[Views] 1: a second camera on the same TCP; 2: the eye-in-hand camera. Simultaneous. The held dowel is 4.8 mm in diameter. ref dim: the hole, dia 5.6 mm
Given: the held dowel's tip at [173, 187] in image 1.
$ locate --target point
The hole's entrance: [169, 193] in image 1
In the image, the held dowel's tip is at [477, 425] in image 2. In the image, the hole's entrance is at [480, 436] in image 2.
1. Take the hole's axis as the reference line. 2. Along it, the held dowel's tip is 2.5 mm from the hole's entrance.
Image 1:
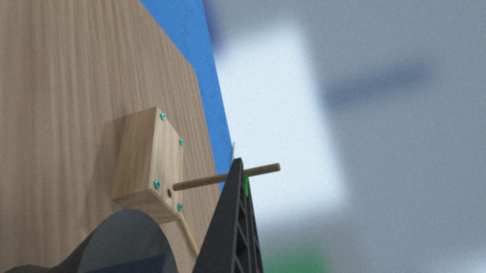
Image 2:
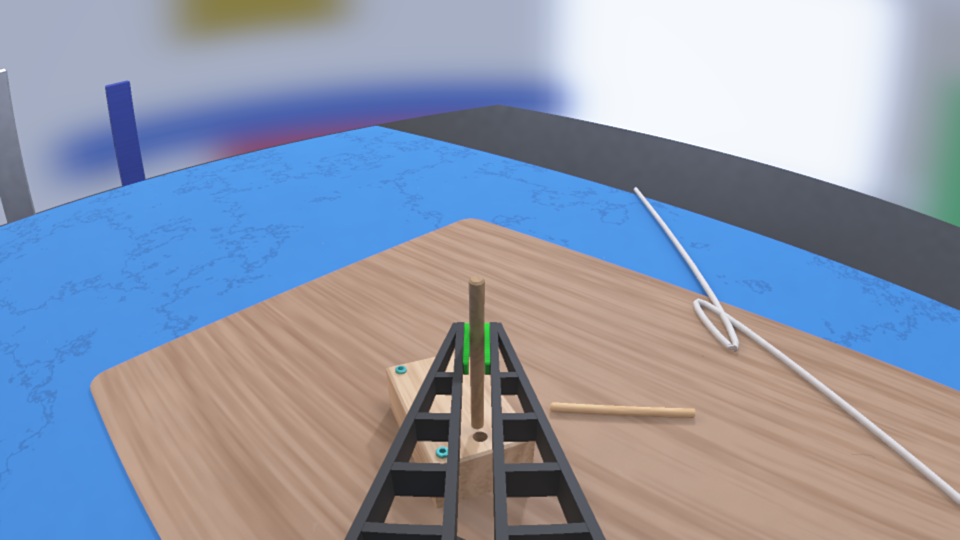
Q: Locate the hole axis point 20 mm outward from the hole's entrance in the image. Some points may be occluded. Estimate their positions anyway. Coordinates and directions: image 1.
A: [200, 185]
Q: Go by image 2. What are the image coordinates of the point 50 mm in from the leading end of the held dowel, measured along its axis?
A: [476, 319]
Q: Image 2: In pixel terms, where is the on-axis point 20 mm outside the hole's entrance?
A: [480, 395]
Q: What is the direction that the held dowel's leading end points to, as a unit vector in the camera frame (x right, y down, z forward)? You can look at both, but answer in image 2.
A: [0.00, 0.84, 0.55]
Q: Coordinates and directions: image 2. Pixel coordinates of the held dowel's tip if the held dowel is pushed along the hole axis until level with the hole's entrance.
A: [477, 430]
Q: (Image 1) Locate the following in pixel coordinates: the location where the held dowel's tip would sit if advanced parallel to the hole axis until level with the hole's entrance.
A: [169, 188]
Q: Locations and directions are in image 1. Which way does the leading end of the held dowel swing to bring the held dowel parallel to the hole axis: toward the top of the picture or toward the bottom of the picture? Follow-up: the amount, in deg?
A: Down, 3°
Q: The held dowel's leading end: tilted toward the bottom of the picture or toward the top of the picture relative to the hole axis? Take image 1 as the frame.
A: Up
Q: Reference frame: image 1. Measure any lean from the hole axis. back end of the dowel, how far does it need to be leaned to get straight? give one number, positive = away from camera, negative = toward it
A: +5°
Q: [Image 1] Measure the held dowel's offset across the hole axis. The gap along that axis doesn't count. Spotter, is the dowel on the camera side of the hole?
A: No
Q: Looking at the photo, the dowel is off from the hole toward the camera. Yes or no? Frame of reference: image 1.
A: No
